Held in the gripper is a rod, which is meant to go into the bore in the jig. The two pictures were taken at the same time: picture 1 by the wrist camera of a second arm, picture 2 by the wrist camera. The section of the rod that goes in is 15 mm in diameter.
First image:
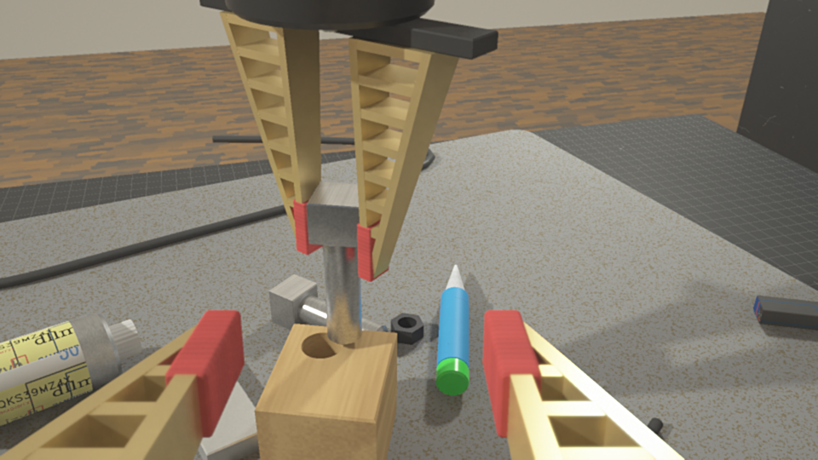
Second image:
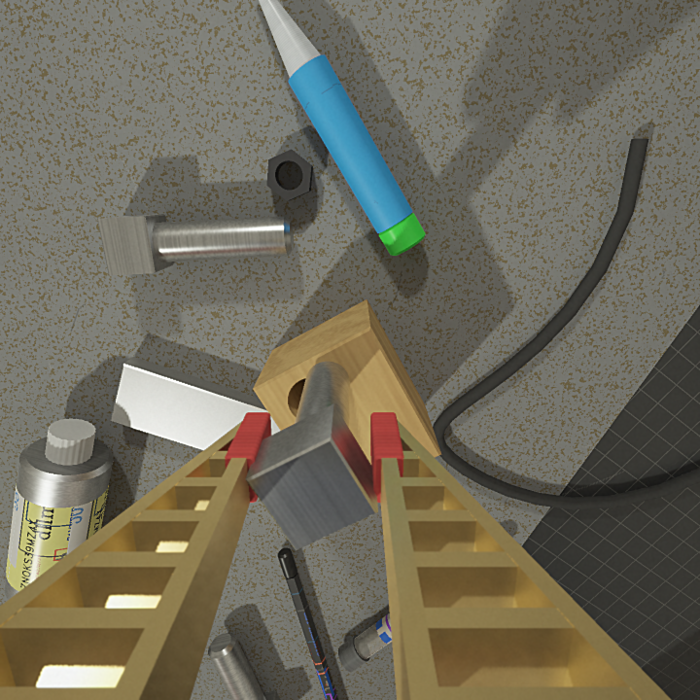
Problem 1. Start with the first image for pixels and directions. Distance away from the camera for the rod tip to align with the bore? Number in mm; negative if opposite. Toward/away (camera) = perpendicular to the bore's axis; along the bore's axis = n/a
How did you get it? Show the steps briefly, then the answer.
The first image: leading end at (344, 336), bore at (322, 345)
The second image: leading end at (328, 380), bore at (313, 401)
Let g be the gap along the axis, d the offset away from the first image's camera, and s the offset to the right in the first image
s ≈ 9.9 mm
In the first image it looks 2.7 mm out along the axis: 0.79 g + 0.62 d - 0.01 s = 2.7
In the second image it looks -8.0 mm out along the axis: 0.41 g - 0.53 d - 0.75 s = -8.0
Solving: g = 1.7 mm, d = 2.4 mm
=> -2.4
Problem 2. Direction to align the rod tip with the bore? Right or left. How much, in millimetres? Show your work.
Leading end at (344, 336), bore at (322, 345)
Gap along the axis ≈ 1.7 mm
Pushed straight in, it lands at (345, 340)
Its miss has a component of 23.1 px right
Scale that way ≈ 2.34 px/mm
Offset = 23.1 / 2.34 = 9.9 mm
=> 9.9 mm left
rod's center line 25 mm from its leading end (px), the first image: (343, 288)
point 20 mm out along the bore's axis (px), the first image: (319, 306)
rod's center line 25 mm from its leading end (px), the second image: (324, 410)
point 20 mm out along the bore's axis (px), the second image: (308, 426)
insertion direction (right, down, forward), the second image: [0.00, -0.31, 0.95]
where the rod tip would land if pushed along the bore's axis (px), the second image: (328, 378)
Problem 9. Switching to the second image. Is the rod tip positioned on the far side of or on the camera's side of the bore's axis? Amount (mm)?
9.4 mm to the camera's side
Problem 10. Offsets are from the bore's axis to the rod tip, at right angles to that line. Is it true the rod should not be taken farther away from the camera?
No
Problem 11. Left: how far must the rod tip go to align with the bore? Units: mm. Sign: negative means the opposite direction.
+3.9
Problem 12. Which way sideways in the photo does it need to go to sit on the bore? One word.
left
